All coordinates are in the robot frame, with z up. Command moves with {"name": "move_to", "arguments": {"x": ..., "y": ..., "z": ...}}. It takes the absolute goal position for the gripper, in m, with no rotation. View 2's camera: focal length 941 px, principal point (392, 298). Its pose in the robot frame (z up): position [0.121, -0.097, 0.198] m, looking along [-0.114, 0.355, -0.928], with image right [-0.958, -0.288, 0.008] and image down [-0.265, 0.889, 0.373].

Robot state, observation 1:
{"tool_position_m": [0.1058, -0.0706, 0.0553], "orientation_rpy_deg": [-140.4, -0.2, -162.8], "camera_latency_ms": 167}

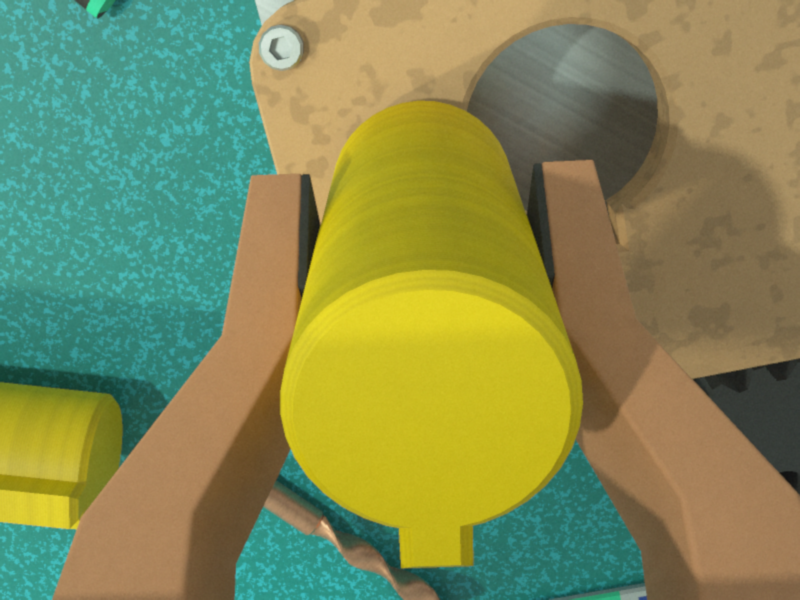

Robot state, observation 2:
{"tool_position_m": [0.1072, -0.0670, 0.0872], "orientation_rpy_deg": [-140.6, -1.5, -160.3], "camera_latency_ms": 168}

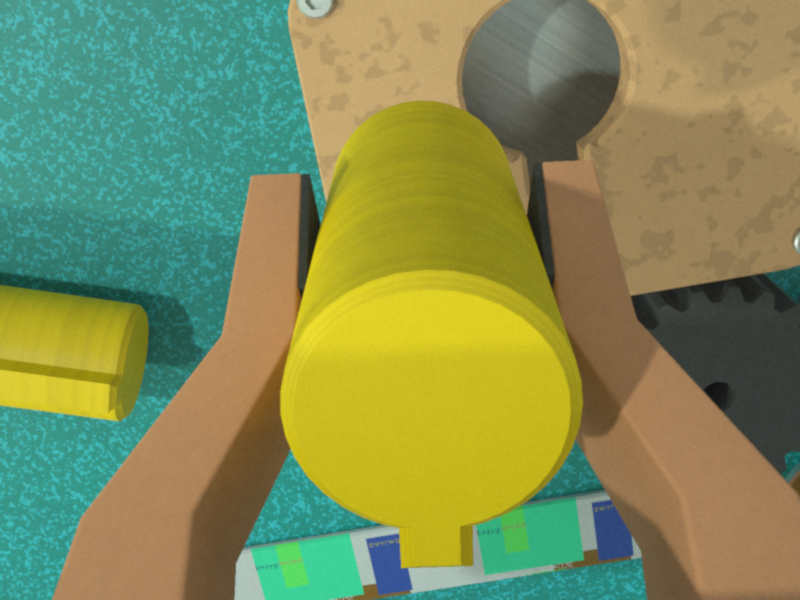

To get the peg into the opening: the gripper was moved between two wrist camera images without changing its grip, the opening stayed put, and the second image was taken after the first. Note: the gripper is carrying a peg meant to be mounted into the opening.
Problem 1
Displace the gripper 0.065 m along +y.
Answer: {"name": "move_to", "arguments": {"x": 0.1072, "y": -0.0020, "z": 0.0872}}
